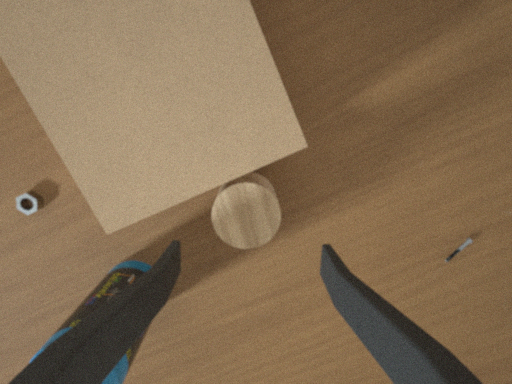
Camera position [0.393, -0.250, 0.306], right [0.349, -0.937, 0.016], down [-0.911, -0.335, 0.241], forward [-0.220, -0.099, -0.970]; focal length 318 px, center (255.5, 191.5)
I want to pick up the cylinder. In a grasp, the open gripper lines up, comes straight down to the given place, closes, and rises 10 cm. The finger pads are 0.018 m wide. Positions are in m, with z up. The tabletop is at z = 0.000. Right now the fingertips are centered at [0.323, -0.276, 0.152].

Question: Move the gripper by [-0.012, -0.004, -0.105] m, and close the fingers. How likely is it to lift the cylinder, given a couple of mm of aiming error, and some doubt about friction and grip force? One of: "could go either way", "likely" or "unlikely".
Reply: likely

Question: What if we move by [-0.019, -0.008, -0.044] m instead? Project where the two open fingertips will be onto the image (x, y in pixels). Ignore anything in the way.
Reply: [198, 256] and [307, 258]

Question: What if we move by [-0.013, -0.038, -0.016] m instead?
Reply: [241, 283] and [363, 286]
